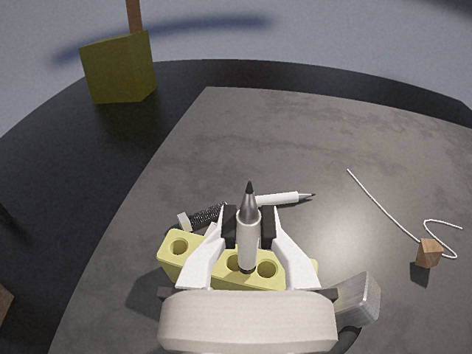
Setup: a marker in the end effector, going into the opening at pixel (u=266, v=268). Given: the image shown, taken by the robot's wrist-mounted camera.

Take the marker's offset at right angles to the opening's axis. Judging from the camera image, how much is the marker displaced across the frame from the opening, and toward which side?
17 mm toward the left
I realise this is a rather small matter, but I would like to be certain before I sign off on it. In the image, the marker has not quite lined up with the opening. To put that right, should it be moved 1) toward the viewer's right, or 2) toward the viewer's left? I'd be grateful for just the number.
1
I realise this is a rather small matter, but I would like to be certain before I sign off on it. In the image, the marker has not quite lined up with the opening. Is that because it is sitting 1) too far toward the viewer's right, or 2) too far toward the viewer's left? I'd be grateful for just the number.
2
